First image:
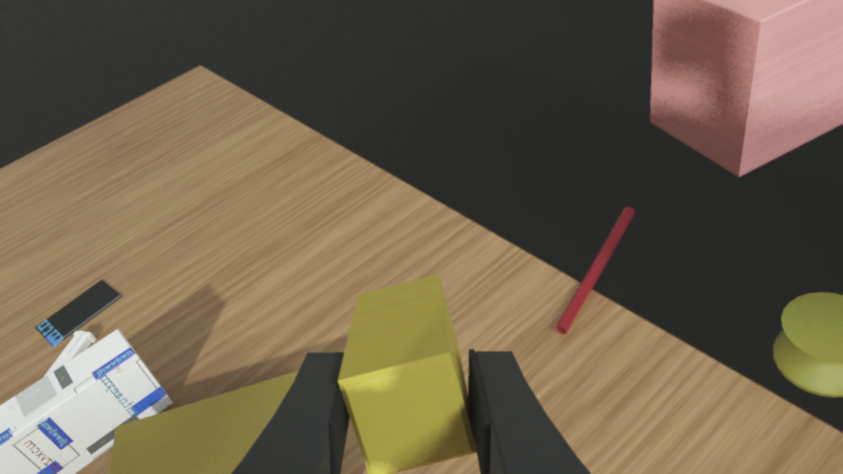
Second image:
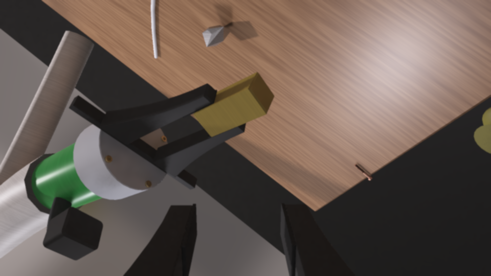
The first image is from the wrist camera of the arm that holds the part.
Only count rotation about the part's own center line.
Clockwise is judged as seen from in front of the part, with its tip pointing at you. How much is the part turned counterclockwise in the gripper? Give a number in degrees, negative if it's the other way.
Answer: -15
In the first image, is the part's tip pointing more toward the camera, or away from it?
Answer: away
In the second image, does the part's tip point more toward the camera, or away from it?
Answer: toward
